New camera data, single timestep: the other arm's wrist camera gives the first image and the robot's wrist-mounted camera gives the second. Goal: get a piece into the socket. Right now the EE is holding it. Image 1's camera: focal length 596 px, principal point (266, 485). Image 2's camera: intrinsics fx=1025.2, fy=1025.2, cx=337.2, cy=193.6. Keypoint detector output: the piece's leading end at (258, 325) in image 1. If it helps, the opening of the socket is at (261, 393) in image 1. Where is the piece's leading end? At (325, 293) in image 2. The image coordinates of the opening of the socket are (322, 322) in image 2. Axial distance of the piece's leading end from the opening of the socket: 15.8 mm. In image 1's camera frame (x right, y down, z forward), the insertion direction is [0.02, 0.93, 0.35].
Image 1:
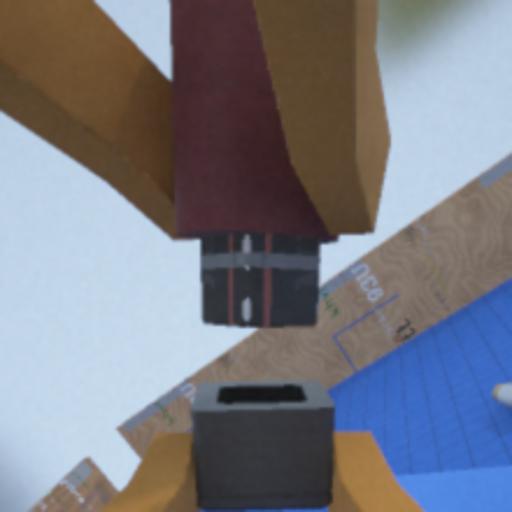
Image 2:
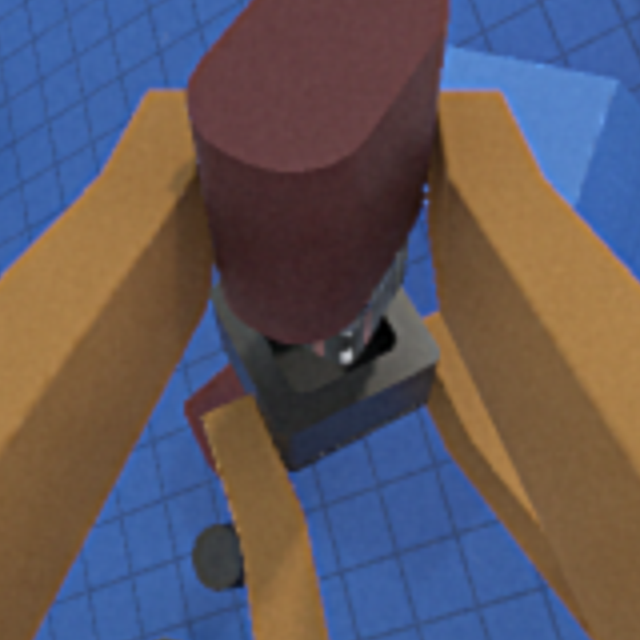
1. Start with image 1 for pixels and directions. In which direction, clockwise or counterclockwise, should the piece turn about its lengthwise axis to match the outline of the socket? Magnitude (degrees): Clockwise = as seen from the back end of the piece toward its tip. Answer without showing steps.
32° clockwise
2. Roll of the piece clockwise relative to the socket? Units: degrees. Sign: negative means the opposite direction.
-32
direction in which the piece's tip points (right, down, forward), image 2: [-0.01, 0.56, 0.83]
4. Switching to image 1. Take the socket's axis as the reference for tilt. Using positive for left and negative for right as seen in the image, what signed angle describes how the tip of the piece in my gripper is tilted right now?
2°
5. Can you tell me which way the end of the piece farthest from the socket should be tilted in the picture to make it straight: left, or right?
Left
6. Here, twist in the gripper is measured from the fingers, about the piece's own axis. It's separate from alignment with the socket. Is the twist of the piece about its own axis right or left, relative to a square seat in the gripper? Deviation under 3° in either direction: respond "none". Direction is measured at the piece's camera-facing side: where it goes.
left
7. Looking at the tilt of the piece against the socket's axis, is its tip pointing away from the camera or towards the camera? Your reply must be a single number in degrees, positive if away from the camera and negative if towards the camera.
-3
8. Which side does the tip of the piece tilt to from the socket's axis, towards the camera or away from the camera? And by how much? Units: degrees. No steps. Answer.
3° towards
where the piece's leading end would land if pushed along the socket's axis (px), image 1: (260, 395)
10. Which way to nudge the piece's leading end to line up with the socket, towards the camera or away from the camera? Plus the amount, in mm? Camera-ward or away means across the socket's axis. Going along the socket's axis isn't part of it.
1.8 mm away
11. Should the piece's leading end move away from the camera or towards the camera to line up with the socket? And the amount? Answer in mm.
1.8 mm away
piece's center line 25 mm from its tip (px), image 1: (260, 202)
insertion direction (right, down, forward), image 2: [0.00, 0.50, 0.86]
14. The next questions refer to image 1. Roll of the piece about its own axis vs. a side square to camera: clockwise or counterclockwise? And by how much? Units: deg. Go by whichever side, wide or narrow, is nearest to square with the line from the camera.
34° counterclockwise
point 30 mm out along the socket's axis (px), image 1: (258, 257)
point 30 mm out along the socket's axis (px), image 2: (320, 242)
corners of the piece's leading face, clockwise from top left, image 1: (200, 324), (269, 323), (319, 326), (245, 328)
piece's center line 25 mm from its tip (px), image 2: (324, 207)
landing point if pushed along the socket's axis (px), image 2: (326, 331)
